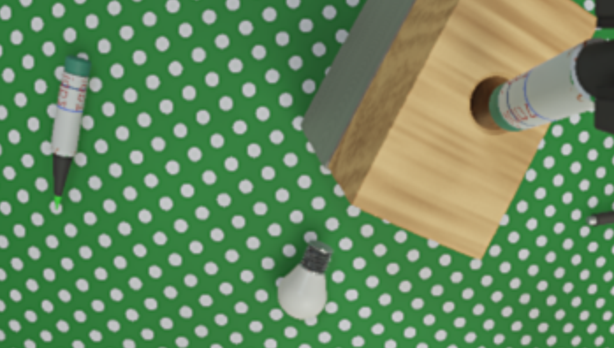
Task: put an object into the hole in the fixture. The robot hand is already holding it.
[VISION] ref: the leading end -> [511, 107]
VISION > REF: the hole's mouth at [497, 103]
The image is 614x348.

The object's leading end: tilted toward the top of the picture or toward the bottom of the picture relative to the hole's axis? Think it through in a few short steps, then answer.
Leading end at [511, 107]
50 mm back along its center line: [585, 76]
If it were straight, that would be at [596, 130]
The difference has a component of 49.0 px toward the top of the picture
At about 3.93 px/mm, that's 49.0 / 3.93 = 12.5 mm
Its tail end leans asin(12.5 / 50) = 14° that way, so its leading end points toward the bottom of the picture
So: down

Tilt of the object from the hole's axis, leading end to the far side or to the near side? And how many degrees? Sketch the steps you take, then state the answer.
Leading end at [511, 107]
50 mm back along its center line: [585, 76]
If it were straight, that would be at [596, 130]
The difference has a component of 20.3 px to the near side
At about 3.26 px/mm, that's 20.3 / 3.26 = 6.2 mm
Its tail end leans asin(6.2 / 50) = 7° that way, so its leading end points to the far side
So: far side, 7°

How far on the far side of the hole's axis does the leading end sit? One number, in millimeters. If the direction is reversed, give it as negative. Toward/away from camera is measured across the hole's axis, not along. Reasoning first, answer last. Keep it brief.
Leading end at [511, 107], hole at [497, 103]
Gap along the axis ≈ 20.0 mm
Pushed straight in, it lands at [487, 100]
Its miss has a component of 9.6 px to the near side
Scale that way ≈ 2.53 px/mm
Offset = 9.6 / 2.53 = 3.8 mm
So: -3.8
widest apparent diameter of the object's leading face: 44 px
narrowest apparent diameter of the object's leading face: 40 px
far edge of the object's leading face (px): [531, 112]
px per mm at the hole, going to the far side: 2.5
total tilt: 16°
